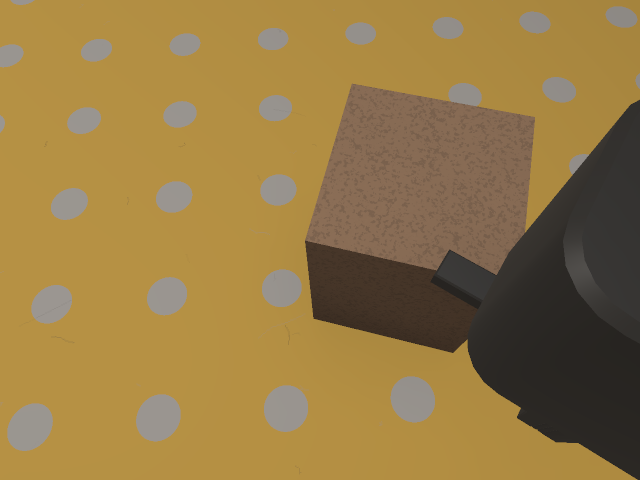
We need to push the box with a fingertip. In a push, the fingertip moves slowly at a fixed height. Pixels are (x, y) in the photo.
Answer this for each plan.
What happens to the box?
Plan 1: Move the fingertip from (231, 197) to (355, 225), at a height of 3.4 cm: It slides along with almost no turn.
